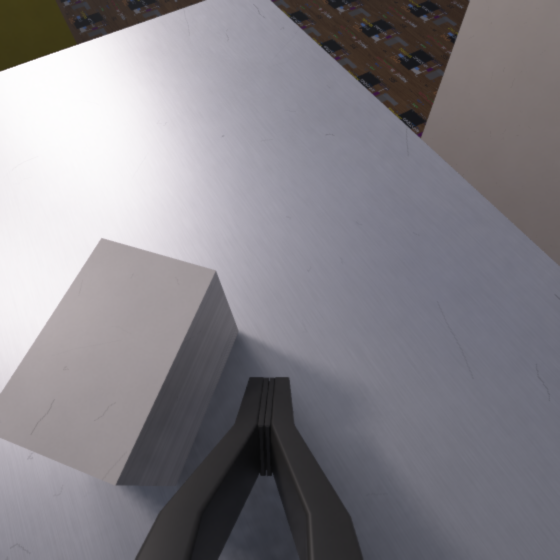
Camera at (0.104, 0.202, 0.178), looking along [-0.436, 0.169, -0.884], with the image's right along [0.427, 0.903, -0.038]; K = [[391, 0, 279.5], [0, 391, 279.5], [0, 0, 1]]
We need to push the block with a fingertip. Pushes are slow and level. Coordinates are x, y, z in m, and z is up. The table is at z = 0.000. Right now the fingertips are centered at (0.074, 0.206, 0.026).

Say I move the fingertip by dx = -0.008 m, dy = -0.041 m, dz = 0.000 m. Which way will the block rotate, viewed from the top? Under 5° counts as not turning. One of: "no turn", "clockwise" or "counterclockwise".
clockwise
